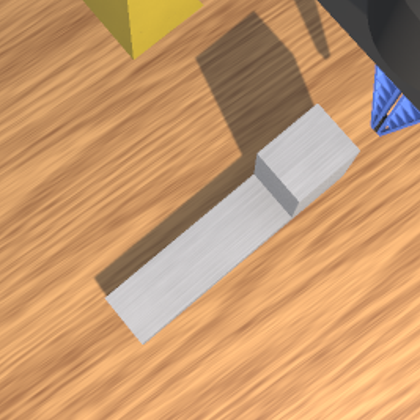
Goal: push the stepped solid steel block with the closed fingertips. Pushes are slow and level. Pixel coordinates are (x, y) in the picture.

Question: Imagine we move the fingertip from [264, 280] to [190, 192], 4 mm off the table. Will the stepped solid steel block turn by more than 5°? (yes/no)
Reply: yes
